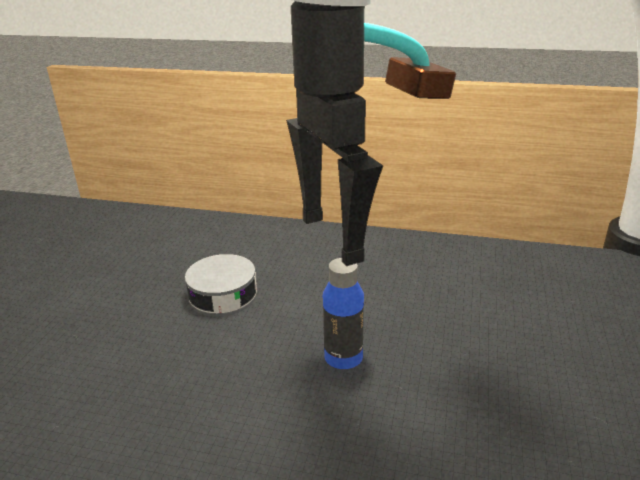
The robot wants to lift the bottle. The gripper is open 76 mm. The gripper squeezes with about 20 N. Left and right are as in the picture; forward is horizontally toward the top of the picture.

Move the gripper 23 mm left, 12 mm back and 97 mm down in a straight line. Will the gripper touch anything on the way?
No
